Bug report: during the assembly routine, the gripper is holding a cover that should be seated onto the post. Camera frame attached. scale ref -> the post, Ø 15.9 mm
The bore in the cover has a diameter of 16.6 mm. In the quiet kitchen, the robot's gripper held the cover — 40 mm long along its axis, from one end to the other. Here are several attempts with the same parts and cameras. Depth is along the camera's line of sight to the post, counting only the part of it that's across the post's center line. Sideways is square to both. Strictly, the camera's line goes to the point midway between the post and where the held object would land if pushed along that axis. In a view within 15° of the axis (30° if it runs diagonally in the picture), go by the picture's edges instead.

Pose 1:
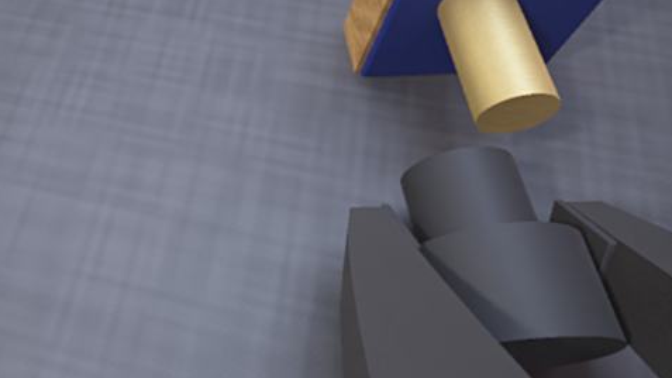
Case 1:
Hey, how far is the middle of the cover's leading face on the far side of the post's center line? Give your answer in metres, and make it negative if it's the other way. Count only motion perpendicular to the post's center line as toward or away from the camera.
0.0027

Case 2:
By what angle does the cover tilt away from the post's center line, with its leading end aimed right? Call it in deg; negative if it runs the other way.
-1

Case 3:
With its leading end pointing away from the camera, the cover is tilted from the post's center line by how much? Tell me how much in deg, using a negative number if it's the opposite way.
-1

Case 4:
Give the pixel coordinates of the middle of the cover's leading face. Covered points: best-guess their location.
x=454, y=171

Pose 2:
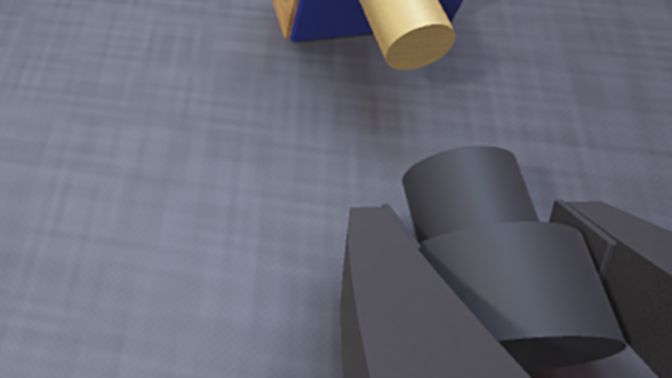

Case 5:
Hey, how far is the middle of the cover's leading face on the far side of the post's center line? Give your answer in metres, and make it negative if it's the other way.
0.0062

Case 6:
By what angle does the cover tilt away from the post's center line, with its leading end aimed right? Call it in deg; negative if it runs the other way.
6

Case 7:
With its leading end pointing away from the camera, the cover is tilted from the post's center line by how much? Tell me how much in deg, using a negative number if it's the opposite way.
-1

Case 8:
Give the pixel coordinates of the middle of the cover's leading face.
x=456, y=170

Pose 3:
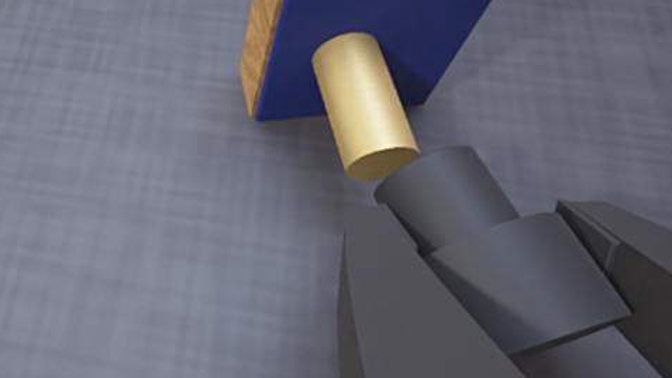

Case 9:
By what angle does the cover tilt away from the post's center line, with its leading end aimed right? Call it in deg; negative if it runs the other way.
-10

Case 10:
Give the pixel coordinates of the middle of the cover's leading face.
x=422, y=173

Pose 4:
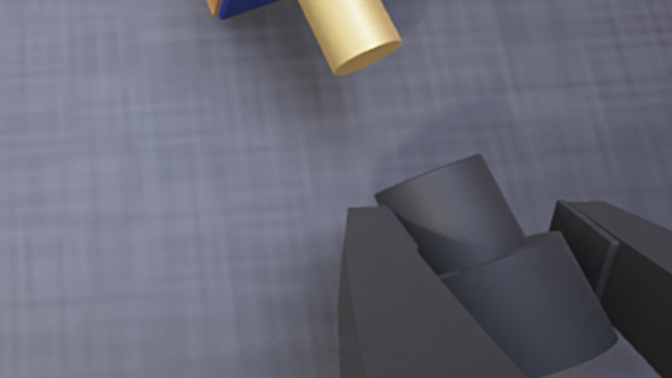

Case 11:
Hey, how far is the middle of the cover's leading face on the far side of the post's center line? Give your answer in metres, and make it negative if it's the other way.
0.0000

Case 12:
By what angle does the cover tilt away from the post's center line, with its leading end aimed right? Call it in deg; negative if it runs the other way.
0

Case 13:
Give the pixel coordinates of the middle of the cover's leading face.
x=425, y=174

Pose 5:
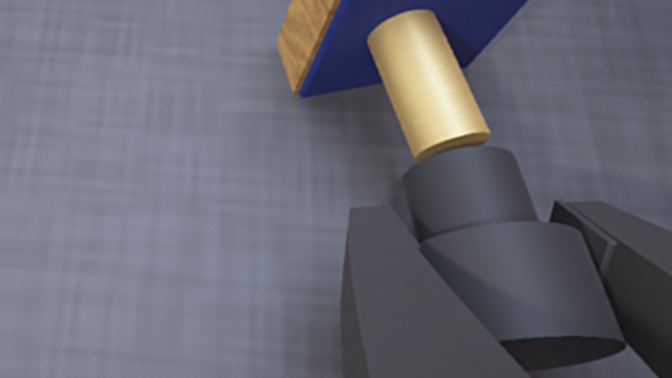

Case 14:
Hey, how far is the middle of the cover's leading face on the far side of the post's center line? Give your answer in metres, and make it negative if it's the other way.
0.0015

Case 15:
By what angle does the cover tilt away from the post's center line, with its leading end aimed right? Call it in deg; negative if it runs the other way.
5

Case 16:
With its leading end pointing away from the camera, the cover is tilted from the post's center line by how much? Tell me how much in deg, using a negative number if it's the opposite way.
11

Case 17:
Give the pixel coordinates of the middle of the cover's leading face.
x=456, y=170

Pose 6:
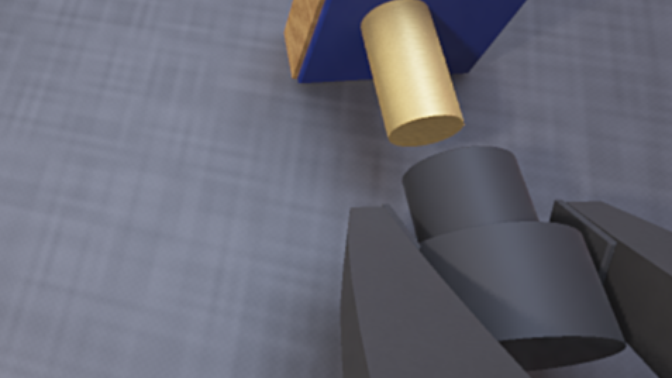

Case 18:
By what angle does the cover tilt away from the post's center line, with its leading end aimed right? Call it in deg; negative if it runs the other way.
-1

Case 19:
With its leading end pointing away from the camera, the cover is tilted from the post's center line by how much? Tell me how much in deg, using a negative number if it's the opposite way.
4

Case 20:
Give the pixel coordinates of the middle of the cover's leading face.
x=456, y=170

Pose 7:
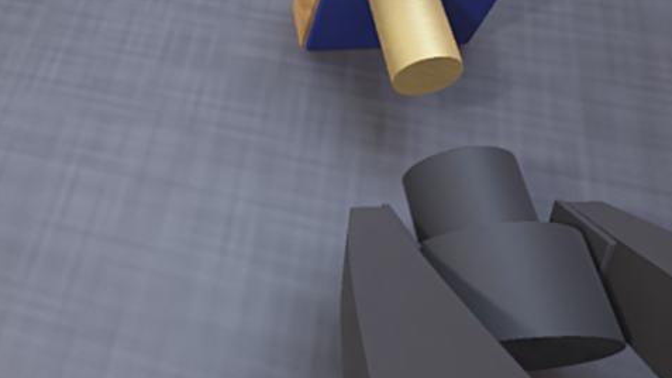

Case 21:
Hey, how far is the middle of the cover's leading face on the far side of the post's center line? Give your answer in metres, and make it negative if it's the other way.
0.0000

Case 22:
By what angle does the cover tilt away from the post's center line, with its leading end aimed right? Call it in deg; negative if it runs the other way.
0

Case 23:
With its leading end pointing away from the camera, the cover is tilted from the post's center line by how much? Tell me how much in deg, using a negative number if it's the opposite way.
0

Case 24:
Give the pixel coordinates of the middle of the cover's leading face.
x=456, y=170

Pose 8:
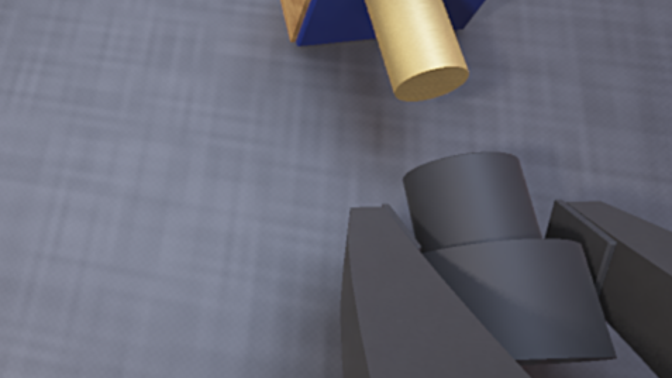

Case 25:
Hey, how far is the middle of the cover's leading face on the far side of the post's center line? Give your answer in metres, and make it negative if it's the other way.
0.0017

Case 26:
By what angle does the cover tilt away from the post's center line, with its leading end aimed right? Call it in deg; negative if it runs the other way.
4

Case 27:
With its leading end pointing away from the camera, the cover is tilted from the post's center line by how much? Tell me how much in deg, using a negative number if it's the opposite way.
-1

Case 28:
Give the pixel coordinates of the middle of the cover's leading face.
x=458, y=170
